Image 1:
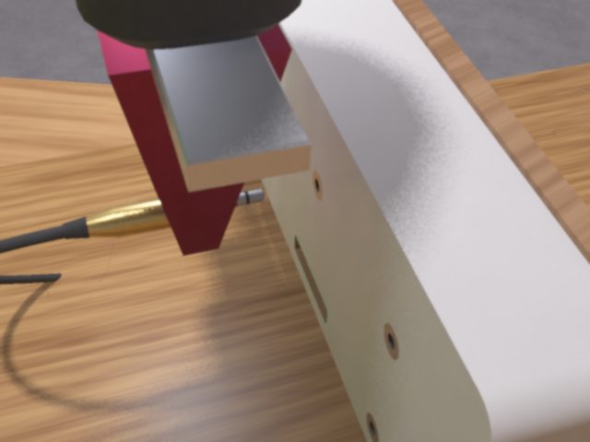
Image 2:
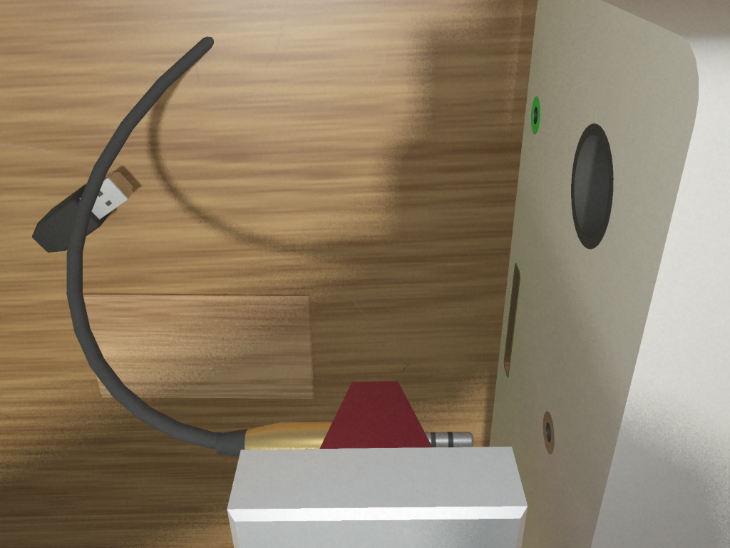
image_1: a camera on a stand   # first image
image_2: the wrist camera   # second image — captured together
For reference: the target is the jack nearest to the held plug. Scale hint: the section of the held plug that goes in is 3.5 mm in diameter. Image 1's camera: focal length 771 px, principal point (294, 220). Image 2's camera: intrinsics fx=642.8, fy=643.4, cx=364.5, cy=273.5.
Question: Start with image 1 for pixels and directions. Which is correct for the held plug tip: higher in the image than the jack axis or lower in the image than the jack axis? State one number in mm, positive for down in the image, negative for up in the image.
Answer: -0.1
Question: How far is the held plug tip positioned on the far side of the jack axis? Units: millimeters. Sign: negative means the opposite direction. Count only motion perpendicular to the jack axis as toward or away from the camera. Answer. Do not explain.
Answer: -1.4
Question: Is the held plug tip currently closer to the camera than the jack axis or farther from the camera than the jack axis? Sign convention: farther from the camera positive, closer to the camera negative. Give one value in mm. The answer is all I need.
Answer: -1.4
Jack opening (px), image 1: (317, 185)
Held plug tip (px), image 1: (263, 194)
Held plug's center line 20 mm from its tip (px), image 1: (190, 208)
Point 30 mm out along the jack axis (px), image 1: (210, 205)
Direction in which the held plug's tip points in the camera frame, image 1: [0.96, -0.19, 0.23]
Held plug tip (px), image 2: (472, 440)
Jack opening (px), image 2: (548, 432)
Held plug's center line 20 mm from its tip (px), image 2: (375, 441)
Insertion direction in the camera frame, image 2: [1.00, -0.02, -0.01]
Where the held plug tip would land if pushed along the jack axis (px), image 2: (549, 439)
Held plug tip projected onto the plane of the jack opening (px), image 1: (318, 184)
